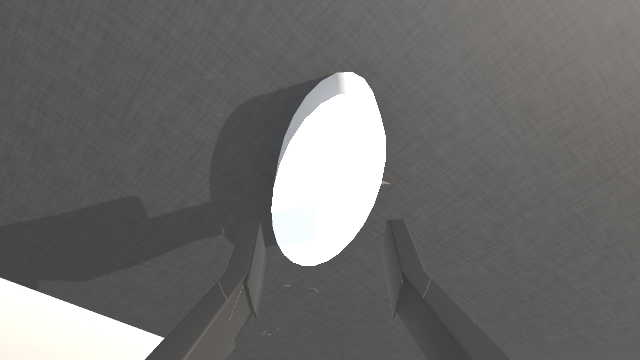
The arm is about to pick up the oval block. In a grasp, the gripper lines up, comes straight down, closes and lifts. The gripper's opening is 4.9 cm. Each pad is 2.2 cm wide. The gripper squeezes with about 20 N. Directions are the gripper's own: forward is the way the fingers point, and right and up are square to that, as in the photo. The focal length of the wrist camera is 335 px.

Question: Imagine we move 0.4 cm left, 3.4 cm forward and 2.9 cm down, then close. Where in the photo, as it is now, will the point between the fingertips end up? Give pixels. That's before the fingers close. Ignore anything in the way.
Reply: (316, 230)

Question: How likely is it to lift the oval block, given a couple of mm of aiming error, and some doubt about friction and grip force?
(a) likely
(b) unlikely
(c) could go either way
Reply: a
